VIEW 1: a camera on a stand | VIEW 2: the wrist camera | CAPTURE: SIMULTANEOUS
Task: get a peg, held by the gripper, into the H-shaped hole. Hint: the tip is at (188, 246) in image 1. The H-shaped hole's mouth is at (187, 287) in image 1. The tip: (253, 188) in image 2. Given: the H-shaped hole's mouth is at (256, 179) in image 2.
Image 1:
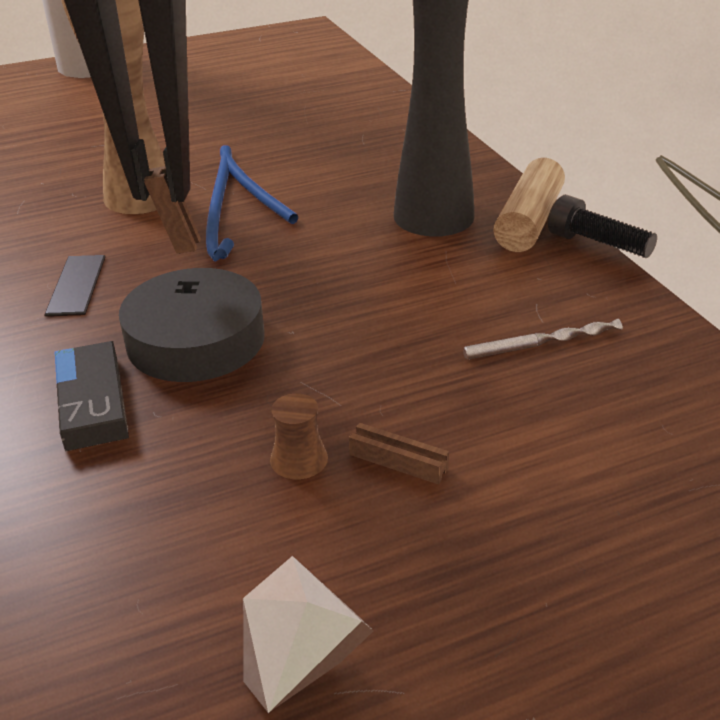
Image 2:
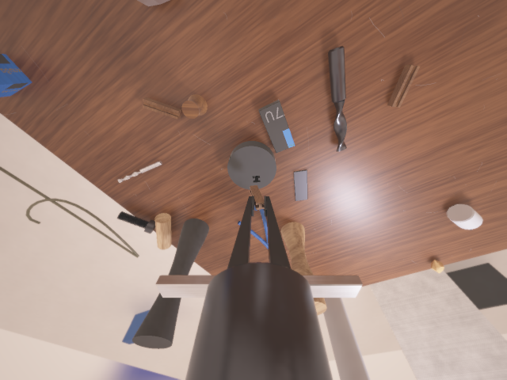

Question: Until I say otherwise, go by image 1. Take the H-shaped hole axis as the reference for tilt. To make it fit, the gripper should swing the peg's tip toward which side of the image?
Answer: Left
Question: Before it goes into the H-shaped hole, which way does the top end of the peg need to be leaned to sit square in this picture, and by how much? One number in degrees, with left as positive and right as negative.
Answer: -13°
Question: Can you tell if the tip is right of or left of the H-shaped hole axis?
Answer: Right
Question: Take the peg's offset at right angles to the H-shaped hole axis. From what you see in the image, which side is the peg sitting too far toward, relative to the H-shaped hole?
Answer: The right
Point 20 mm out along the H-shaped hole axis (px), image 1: (180, 243)
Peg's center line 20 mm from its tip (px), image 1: (169, 202)
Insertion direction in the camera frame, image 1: [0.02, 0.79, 0.61]
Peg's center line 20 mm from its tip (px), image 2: (257, 198)
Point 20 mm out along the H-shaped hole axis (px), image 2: (256, 188)
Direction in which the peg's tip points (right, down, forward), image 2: [-0.22, -0.50, 0.84]
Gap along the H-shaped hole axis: 18.2 mm
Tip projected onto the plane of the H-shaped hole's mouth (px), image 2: (253, 179)
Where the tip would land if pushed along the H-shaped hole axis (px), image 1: (195, 286)
